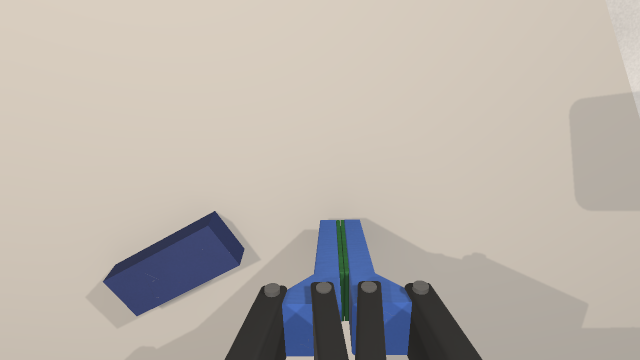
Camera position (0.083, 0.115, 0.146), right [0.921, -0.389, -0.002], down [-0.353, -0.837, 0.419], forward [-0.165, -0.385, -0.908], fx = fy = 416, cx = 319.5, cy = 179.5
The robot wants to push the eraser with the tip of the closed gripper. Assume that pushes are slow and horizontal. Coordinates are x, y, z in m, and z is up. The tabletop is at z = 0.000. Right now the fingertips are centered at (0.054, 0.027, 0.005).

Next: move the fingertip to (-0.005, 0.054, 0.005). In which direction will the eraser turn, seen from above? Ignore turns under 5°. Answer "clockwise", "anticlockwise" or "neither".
anticlockwise
